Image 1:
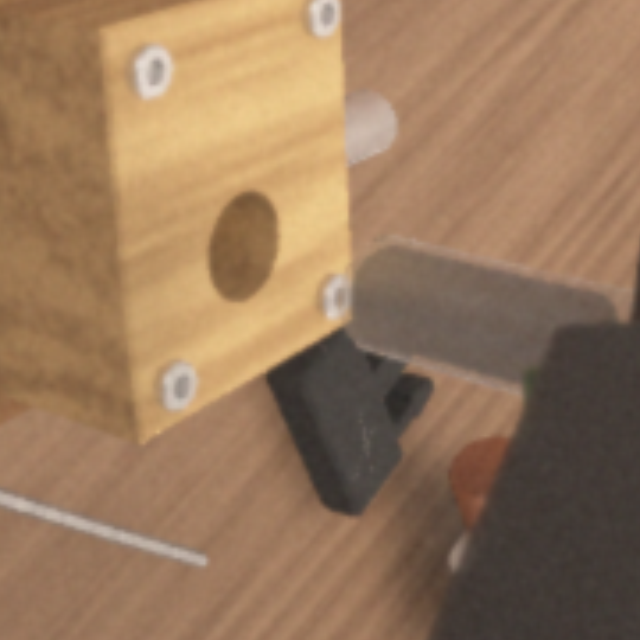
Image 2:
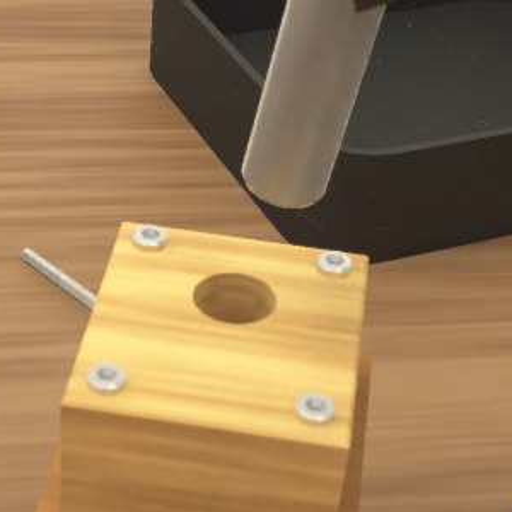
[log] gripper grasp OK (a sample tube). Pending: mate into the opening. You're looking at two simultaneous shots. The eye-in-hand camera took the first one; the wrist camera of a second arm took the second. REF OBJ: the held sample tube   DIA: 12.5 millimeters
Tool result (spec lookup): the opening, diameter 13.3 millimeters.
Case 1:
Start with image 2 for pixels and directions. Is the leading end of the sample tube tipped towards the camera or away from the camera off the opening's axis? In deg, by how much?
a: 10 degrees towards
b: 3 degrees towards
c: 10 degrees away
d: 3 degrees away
d
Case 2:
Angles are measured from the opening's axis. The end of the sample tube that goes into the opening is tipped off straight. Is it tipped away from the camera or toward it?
away
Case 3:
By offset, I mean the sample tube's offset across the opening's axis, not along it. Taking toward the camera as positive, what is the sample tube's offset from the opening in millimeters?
1.3 mm
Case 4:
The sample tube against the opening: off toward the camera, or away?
toward the camera
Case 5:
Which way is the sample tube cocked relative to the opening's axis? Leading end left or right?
Left
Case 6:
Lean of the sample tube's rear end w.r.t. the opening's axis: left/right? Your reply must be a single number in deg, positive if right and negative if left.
8
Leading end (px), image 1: (375, 291)
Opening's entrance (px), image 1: (244, 246)
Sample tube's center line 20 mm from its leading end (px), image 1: (523, 330)
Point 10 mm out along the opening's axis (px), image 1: (313, 263)
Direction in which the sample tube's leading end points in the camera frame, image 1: [-0.82, -0.10, 0.56]
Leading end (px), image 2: (282, 183)
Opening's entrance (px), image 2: (234, 297)
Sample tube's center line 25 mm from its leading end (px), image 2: (327, 34)
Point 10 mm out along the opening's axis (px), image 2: (240, 245)
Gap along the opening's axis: 22.3 mm
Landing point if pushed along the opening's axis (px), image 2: (267, 306)
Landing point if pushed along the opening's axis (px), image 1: (215, 252)
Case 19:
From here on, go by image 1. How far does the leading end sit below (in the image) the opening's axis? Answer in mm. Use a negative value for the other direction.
1.5
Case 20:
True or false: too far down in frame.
True
